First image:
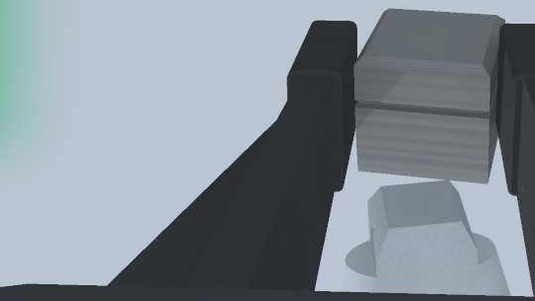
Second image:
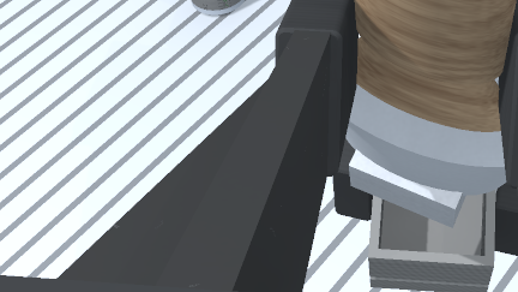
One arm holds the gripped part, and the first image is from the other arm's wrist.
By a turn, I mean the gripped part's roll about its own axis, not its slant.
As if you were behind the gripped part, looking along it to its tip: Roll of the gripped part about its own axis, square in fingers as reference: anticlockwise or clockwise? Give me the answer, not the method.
clockwise

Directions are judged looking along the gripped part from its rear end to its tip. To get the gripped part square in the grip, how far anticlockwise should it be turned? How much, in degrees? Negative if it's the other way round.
19
